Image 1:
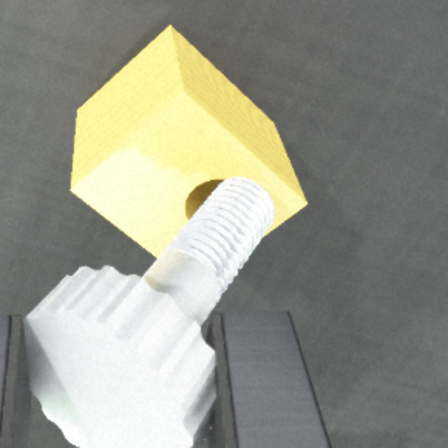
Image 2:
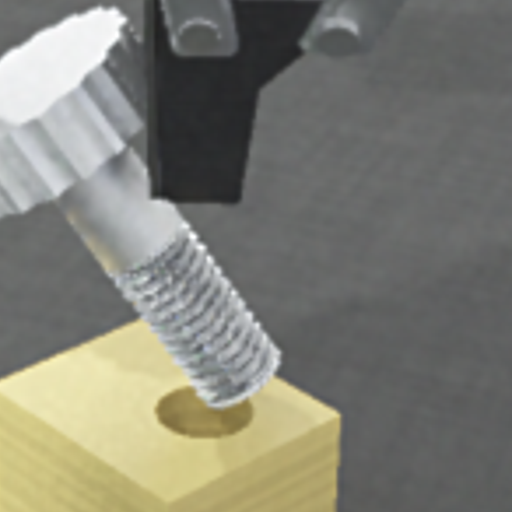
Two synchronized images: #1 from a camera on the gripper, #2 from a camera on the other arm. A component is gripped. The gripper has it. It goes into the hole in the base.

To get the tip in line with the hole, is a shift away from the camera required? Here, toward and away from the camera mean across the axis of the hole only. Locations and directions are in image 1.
Yes

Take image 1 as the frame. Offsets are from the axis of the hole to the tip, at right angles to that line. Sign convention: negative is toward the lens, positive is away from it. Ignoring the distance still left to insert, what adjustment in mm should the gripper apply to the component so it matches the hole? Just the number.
1.8

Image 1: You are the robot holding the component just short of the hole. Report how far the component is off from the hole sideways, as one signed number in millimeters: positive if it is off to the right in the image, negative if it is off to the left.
+5.5 mm

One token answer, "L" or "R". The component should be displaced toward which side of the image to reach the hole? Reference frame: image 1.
L

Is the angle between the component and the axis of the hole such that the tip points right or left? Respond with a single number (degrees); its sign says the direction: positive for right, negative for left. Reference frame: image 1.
32

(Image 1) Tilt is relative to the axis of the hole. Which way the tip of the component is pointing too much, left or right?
It points too much to the right.
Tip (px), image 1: (246, 202)
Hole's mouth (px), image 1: (217, 206)
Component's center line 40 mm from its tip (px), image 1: (135, 348)
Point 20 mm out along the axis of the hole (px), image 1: (233, 279)
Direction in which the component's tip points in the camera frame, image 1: [0.54, -0.39, 0.74]
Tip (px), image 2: (242, 378)
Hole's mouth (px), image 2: (204, 411)
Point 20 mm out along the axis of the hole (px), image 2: (207, 276)
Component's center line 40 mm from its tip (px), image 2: (69, 143)
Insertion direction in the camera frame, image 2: [-0.02, 0.89, 0.46]
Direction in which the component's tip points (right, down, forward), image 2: [0.54, 0.75, 0.38]
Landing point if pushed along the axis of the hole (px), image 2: (242, 399)
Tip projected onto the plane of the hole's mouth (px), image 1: (243, 192)

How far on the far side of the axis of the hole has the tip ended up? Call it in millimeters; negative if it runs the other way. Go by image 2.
3.1

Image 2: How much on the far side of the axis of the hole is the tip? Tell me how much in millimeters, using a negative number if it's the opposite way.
3.1
